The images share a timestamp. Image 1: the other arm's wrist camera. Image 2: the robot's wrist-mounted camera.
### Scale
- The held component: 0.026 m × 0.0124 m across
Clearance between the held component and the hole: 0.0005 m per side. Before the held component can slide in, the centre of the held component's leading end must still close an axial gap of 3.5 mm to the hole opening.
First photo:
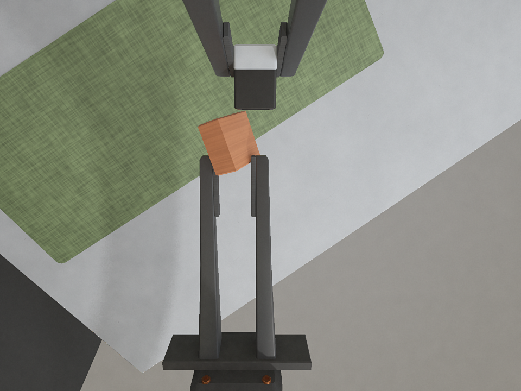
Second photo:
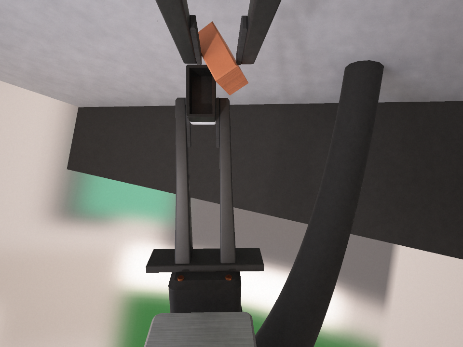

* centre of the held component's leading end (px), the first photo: [222, 117]
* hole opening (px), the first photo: [255, 109]
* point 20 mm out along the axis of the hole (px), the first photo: [255, 153]
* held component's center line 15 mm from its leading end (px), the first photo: [232, 146]
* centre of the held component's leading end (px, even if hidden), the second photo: [228, 70]
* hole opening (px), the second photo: [200, 90]
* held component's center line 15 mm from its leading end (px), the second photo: [220, 59]
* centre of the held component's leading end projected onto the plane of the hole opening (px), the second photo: [228, 73]
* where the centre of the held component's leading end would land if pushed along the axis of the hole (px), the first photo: [222, 110]
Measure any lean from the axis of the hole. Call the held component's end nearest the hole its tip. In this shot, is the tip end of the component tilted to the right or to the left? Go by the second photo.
It's tilted to the right.
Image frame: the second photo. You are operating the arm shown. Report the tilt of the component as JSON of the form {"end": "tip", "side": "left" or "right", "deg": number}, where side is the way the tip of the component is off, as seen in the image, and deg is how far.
{"end": "tip", "side": "right", "deg": 18.4}
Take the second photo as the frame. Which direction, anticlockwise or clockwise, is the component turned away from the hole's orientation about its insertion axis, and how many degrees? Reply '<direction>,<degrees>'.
anticlockwise,28.5
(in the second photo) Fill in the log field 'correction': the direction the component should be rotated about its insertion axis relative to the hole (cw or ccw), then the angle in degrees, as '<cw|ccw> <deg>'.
cw 28.5
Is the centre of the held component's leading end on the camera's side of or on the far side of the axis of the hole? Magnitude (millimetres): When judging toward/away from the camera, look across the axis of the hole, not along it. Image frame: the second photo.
10 mm to the far side
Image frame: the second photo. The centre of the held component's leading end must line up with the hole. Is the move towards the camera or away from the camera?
towards
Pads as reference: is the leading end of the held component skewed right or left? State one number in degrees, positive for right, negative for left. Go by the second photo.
18.4
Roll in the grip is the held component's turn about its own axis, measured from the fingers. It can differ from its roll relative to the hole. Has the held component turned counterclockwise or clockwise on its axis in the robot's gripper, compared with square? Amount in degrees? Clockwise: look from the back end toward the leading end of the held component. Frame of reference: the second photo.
28.5° counterclockwise
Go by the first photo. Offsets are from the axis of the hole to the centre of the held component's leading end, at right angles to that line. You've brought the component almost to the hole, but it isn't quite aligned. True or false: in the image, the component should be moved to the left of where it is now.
False
